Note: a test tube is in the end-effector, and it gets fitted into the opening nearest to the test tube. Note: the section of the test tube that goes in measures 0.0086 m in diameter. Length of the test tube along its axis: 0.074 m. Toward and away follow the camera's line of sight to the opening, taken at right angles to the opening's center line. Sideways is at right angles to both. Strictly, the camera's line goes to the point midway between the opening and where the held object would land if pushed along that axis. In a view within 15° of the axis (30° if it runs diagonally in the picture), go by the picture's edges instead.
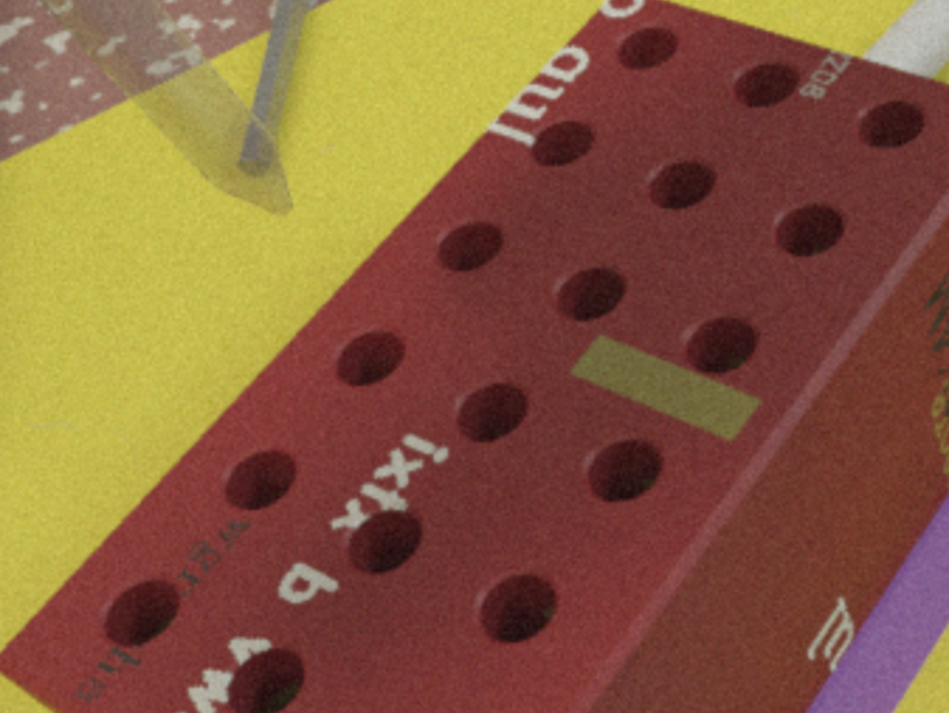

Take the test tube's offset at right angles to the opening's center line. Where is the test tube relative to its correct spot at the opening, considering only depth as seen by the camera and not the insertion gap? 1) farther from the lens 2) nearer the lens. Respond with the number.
2
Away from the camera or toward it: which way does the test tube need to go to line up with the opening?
away
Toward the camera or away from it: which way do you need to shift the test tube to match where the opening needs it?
Away
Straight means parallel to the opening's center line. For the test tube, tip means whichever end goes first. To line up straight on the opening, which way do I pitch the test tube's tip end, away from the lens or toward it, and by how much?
Away from the lens, 6°
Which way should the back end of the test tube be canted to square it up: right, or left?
It should be canted right.
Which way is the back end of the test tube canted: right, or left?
It's canted left.
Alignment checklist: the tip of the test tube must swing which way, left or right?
left
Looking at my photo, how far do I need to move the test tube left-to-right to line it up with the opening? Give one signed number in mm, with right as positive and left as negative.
-1.6 mm
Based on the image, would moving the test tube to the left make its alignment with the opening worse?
No
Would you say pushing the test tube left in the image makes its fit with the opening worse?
No
